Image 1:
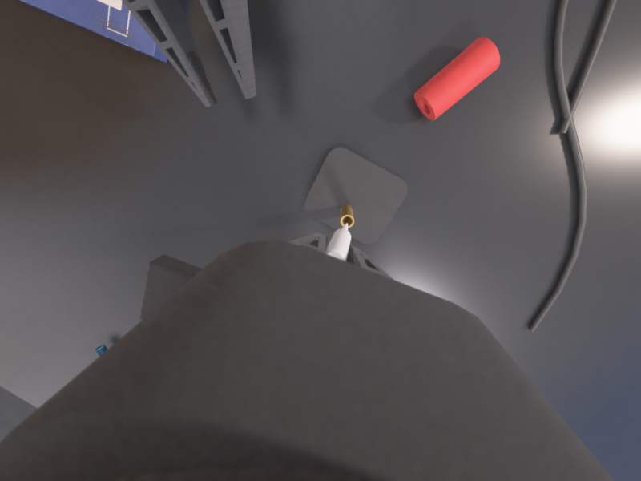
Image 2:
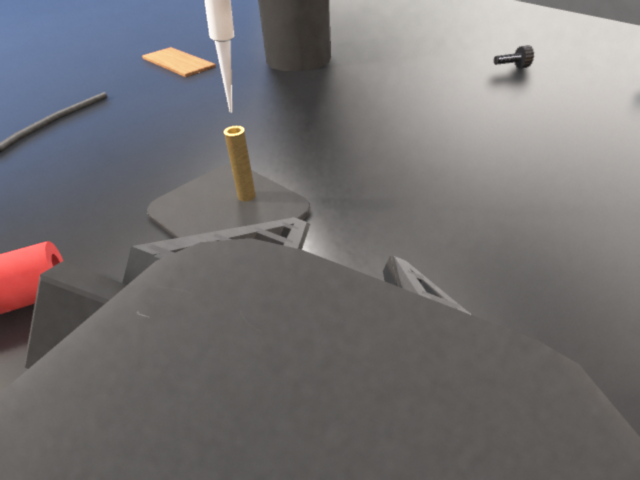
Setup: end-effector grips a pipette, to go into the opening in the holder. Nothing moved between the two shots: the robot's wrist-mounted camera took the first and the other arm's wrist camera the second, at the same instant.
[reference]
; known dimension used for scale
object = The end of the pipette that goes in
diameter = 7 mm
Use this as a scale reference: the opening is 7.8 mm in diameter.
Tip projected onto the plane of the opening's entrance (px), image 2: (235, 131)

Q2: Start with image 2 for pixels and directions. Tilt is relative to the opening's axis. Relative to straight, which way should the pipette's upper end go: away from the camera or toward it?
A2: Its upper end should go away from the camera.
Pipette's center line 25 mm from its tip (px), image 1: (343, 232)
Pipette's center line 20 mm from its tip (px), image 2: (226, 73)
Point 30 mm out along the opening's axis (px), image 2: (222, 73)
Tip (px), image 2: (231, 111)
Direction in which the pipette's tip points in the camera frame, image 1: [0.17, -0.28, 0.95]
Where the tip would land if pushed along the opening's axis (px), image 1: (346, 220)
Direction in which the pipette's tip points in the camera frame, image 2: [-0.03, 0.71, 0.70]

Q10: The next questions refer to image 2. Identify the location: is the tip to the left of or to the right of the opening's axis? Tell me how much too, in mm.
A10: 0 mm

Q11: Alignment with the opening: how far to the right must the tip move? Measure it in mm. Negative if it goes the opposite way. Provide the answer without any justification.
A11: 0

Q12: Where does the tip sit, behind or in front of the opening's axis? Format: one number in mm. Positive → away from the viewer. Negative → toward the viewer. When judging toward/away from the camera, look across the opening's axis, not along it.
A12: -1
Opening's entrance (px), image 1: (347, 221)
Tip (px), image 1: (346, 224)
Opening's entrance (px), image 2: (234, 130)

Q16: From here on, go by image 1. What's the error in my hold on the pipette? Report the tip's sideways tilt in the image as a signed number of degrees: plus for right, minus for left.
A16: 6°

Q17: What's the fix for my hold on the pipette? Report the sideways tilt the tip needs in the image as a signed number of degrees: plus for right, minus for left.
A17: -6°
